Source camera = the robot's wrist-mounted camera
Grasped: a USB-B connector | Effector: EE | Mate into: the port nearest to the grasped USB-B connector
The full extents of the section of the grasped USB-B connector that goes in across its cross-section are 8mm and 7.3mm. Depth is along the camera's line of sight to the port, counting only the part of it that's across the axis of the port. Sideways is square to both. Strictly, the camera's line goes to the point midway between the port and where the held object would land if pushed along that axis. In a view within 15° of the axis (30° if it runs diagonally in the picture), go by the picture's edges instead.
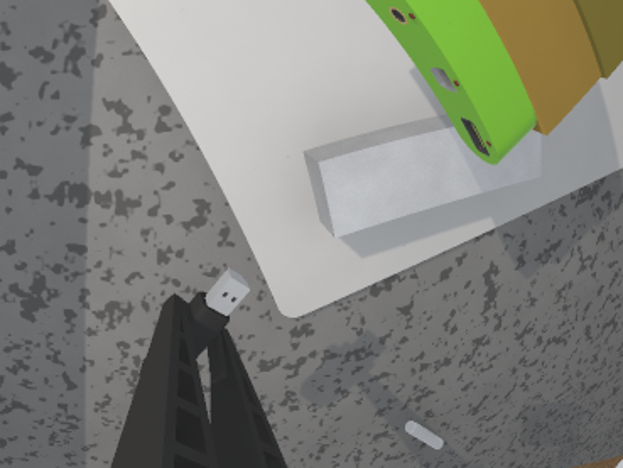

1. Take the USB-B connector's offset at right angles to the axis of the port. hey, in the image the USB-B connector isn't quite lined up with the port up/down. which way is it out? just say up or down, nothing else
down

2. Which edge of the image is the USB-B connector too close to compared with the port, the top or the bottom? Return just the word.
bottom

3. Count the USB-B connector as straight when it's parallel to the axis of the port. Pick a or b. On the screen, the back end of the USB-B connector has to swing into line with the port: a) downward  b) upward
b

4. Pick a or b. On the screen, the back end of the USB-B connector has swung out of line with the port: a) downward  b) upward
a

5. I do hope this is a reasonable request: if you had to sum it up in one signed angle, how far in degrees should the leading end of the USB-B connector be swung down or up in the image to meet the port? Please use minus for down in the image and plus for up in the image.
-6°

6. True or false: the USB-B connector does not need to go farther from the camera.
True
